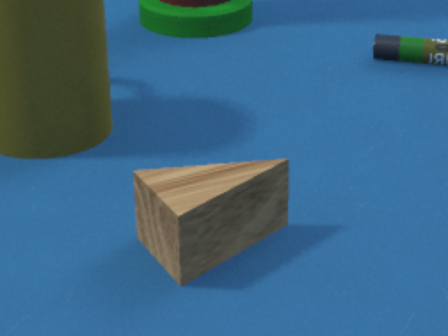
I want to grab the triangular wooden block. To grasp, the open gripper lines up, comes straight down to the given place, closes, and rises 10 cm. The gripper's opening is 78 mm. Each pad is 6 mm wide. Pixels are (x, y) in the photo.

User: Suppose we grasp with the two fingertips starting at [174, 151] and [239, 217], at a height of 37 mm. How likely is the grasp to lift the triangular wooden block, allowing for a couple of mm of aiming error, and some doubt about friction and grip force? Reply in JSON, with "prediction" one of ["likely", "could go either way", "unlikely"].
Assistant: {"prediction": "could go either way"}
